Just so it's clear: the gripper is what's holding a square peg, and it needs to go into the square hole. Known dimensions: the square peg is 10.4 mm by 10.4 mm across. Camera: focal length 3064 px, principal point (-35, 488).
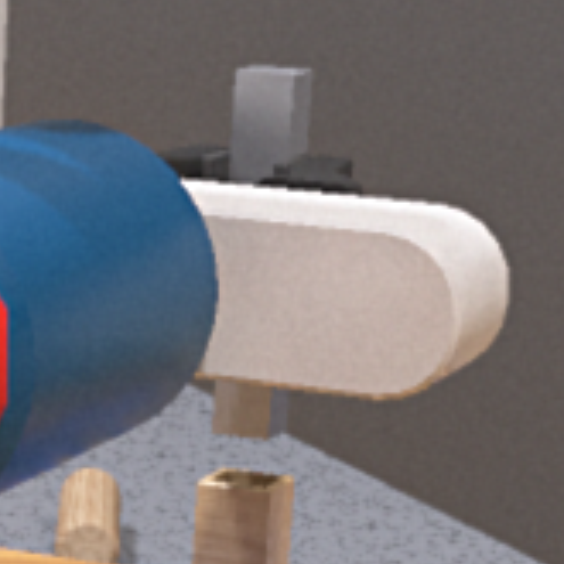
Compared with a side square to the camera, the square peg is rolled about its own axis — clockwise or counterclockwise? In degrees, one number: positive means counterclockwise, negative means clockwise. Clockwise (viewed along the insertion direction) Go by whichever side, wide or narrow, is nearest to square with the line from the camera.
-18

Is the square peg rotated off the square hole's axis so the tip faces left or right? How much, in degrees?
0 degrees

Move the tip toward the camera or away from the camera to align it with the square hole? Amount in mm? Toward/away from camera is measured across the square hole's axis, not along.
Hard to tell from this view: somewhere between 10.0 mm toward and 2.0 mm away. A closer look or another angle would help.

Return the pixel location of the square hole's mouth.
(246, 478)

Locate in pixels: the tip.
(249, 431)

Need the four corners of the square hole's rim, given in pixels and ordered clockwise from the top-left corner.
(208, 480), (227, 469), (284, 476), (265, 488)

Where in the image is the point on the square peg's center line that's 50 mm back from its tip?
(269, 148)

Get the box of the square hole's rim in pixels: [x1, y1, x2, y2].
[208, 469, 284, 488]

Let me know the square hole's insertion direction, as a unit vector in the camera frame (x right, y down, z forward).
[-0.04, 0.97, 0.23]

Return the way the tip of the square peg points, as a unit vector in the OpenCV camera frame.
[-0.05, 0.97, 0.22]

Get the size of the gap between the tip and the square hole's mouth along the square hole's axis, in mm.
8.4 mm

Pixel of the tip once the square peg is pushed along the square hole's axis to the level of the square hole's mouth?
(246, 478)

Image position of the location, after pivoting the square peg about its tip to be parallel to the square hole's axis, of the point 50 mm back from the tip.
(267, 148)
